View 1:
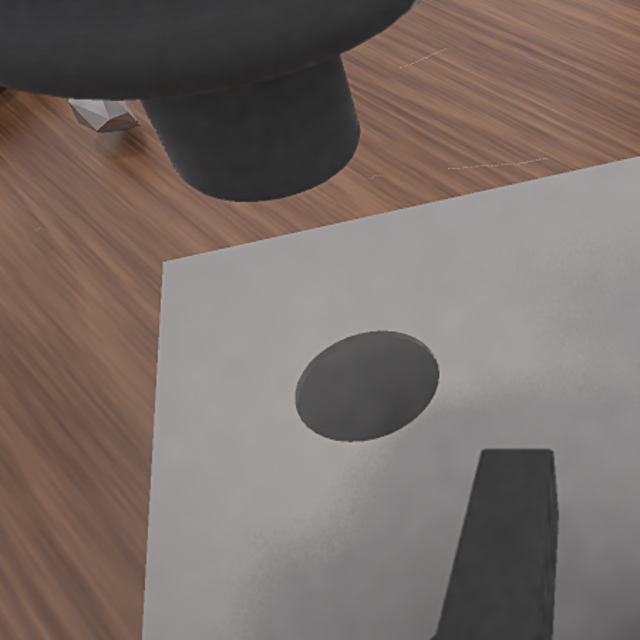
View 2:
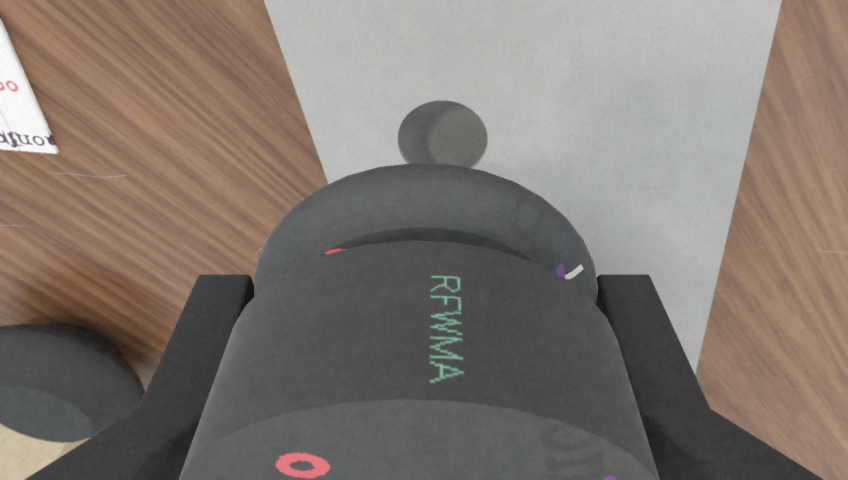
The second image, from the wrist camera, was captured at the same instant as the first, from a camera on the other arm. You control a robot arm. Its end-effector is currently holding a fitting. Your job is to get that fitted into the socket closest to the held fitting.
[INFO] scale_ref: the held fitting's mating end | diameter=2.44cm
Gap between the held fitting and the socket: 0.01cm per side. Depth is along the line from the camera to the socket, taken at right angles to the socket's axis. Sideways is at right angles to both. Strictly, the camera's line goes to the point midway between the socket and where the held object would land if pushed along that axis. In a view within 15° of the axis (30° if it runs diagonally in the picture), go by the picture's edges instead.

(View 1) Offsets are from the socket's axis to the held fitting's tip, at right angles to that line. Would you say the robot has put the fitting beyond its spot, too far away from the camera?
Yes
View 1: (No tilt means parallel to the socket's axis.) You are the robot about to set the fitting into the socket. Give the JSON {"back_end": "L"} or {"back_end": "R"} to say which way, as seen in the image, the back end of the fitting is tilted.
{"back_end": "R"}
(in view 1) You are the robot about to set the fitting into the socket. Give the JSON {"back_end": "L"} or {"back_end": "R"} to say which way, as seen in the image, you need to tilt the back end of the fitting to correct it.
{"back_end": "L"}
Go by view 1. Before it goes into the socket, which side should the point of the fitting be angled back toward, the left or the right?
It should be angled back toward the right.
